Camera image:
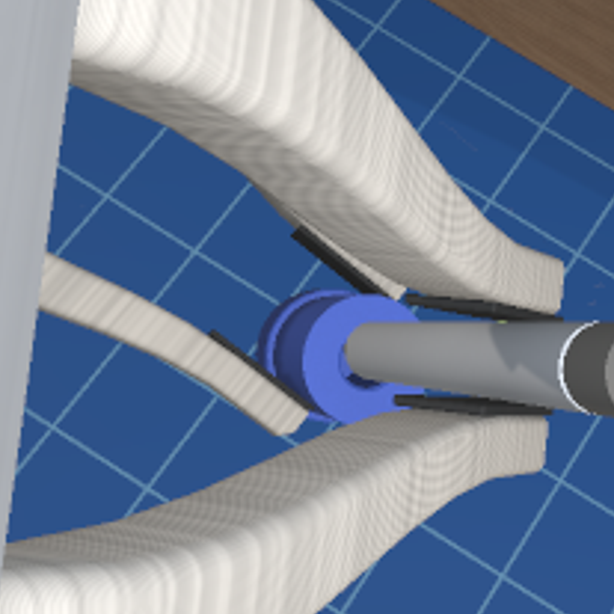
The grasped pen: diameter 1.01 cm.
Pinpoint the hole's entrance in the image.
(368, 360)
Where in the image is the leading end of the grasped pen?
(344, 348)
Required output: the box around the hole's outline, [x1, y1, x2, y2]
[341, 333, 394, 388]
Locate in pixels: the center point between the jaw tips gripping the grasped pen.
(518, 361)
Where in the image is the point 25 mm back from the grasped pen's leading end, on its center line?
(381, 351)
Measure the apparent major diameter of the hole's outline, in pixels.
55
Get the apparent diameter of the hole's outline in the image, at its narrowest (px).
53
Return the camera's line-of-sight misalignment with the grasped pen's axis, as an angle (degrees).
14
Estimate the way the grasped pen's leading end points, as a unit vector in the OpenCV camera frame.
[-0.41, 0.03, 0.91]
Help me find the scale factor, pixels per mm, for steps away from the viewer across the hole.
5.1
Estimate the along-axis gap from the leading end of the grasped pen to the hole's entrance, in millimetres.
2.1
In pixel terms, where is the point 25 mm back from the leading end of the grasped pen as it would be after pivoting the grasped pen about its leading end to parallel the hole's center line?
(381, 352)
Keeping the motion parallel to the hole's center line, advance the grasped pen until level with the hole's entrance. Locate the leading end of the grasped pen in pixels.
(341, 348)
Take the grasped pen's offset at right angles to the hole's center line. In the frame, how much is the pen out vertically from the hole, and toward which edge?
1.7 mm, toward the top edge
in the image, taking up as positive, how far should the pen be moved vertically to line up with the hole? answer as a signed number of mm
-1.7 mm
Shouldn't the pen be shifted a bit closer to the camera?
No
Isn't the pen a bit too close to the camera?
Yes
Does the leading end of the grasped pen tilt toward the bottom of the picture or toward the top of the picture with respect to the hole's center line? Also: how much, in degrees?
1° down
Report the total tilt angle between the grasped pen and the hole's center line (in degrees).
1
